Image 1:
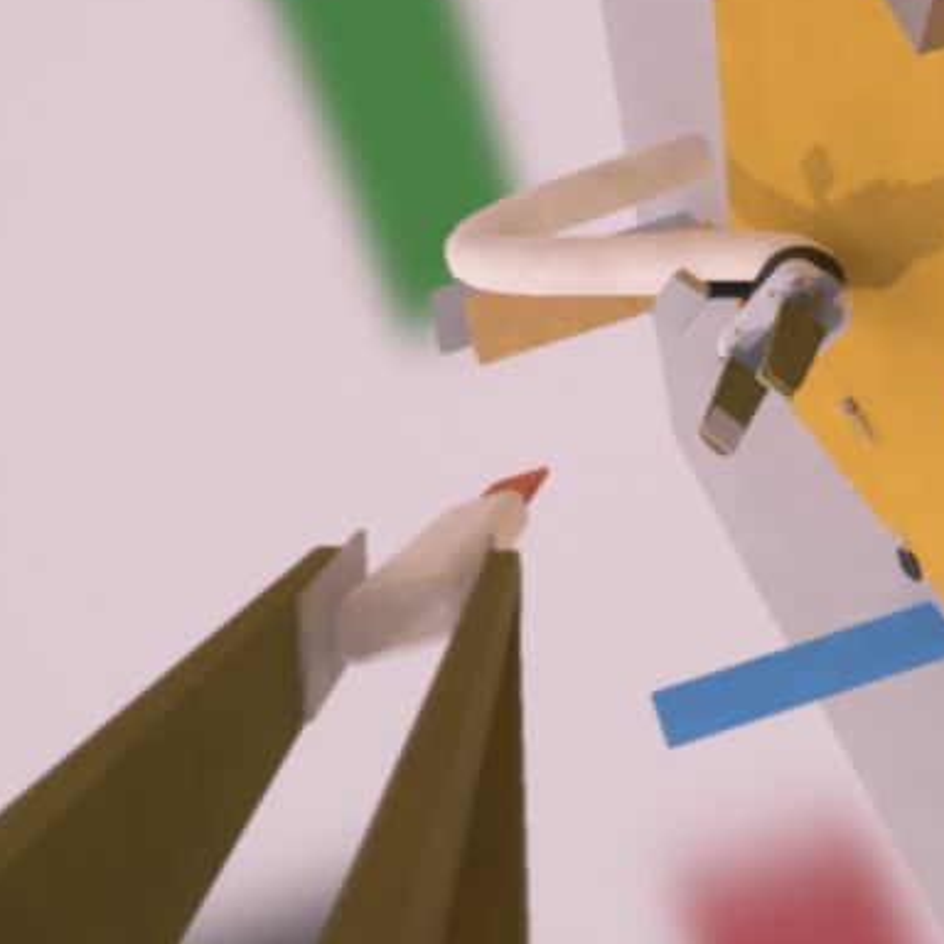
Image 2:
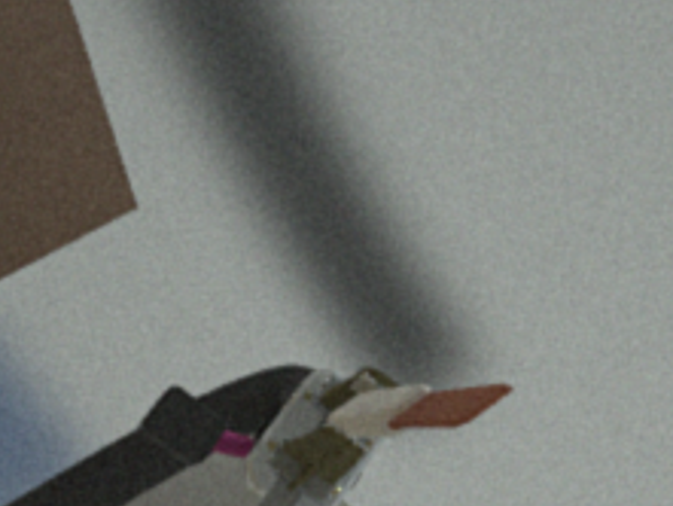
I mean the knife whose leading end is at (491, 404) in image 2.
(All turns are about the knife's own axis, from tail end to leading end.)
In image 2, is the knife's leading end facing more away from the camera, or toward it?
Toward
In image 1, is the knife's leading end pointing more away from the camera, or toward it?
Away
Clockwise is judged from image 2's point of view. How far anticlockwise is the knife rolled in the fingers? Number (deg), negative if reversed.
-18
